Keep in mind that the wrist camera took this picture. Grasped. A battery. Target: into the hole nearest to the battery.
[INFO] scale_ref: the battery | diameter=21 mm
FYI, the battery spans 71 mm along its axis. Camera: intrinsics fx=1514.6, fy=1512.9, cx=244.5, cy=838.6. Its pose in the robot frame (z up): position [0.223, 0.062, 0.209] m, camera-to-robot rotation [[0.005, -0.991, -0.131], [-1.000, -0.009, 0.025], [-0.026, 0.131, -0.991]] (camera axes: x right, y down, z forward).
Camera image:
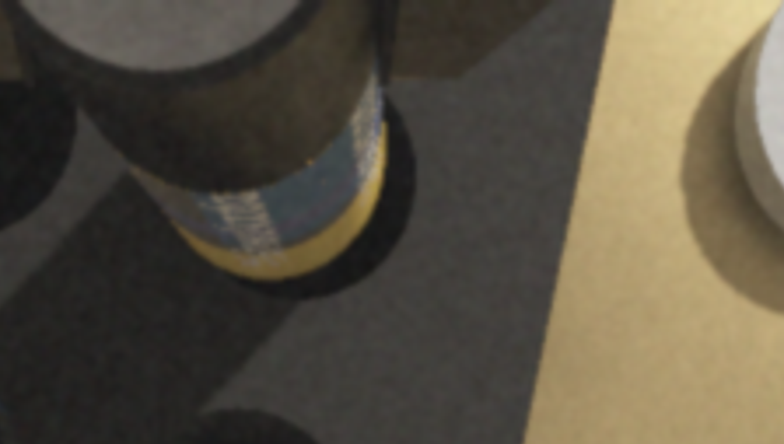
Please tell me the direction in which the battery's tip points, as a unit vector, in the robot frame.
[0.10, -0.07, -0.99]

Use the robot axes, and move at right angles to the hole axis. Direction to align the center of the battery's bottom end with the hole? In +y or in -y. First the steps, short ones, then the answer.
Move right ≈ 2.8 mm, along [0.01, -1.00, 0.00]
Move away from the camera ≈ -0.3 mm, along [1.00, 0.01, 0.00]
y: 2.8 × -1.0 + -0.3 × 0.01 = -2.8 mm
Final answer: -y

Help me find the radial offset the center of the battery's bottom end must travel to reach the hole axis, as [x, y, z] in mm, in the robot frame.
[-0.3, -2.8, 0.0]

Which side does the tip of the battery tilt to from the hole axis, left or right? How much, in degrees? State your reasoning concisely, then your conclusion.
Tip at (270, 160)
30 mm back along its center line: (239, 76)
If it were straight, that would be at (267, 34)
The difference has a component of 27.4 px left
At about 13.45 px/mm, that's 27.4 / 13.45 = 2.0 mm
Its back end leans asin(2.0 / 30) = 4° that way, so its tip points right
Final answer: Right, 4 degrees

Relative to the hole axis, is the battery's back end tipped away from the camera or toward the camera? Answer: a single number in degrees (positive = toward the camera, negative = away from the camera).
+5

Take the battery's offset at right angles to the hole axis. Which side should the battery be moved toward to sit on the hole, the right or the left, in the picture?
right

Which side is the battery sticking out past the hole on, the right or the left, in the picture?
left

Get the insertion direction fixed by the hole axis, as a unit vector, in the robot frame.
[0.00, 0.00, -1.00]

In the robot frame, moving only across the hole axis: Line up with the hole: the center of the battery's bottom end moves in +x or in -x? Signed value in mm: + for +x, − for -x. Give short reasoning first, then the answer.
Move right ≈ 2.8 mm, along [0.01, -1.00, 0.00]
Move away from the camera ≈ -0.3 mm, along [1.00, 0.01, 0.00]
x: 2.8 × 0.01 + -0.3 × 1.0 = -0.3 mm
Final answer: -0.3
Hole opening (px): (299, 179)
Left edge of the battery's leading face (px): (160, 163)
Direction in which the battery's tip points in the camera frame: [0.09, -0.22, 0.97]
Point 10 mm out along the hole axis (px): (301, 146)
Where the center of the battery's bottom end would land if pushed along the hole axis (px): (271, 176)
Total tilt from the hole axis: 7 degrees
